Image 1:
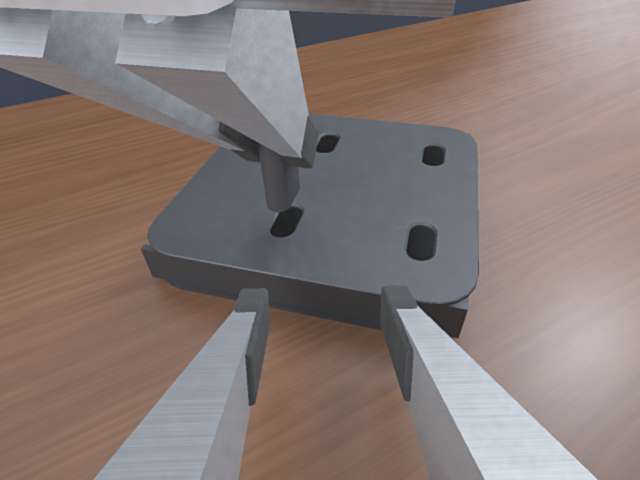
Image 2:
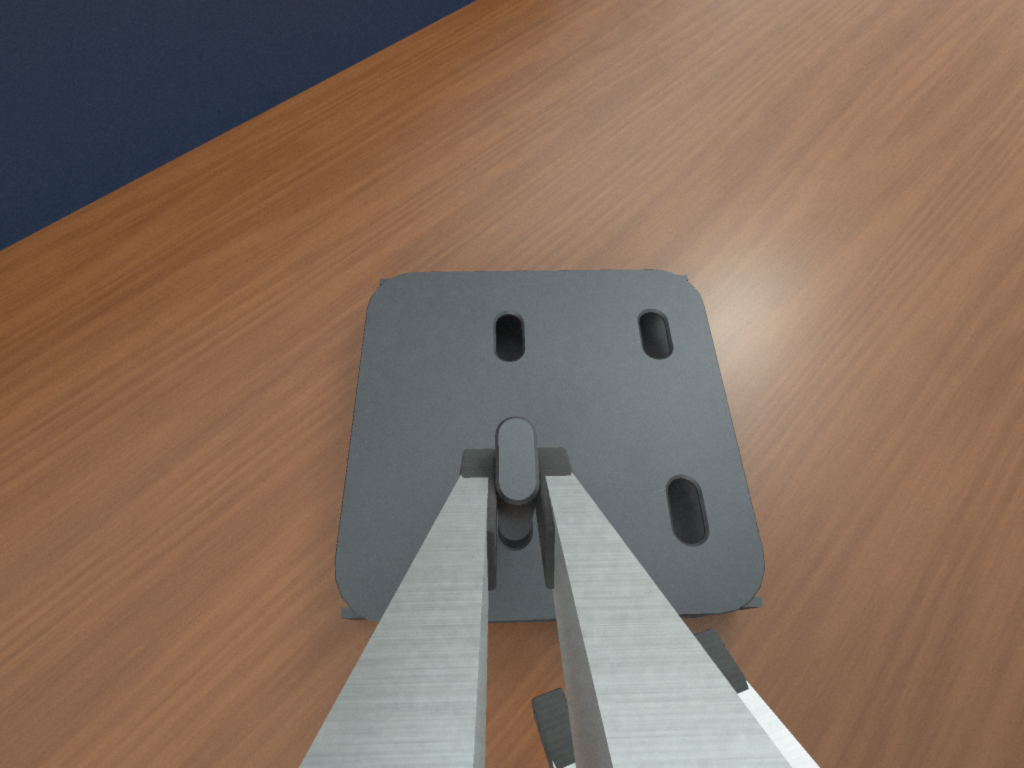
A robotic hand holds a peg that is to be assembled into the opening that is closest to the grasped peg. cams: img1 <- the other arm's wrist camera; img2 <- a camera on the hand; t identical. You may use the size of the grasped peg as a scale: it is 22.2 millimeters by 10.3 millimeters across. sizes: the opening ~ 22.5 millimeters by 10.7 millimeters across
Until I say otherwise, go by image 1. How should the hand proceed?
It's lined up and straight, so guide it straight in.

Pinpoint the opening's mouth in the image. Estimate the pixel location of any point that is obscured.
(286, 219)

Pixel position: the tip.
(283, 197)

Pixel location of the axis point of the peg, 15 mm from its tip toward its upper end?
(280, 167)

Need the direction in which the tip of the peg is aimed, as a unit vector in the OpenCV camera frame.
[0.03, 0.75, 0.66]

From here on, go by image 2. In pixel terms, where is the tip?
(514, 504)

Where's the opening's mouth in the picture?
(513, 513)

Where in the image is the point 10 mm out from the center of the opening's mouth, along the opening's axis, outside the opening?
(514, 506)

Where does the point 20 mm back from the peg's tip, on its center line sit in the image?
(515, 487)

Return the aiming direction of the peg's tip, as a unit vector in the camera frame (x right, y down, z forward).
[-0.01, 0.46, 0.89]

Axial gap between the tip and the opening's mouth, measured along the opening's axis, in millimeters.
12.0 mm

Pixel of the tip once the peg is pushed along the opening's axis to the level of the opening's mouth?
(513, 513)

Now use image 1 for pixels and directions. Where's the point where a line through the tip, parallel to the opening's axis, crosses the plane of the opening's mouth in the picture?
(286, 219)
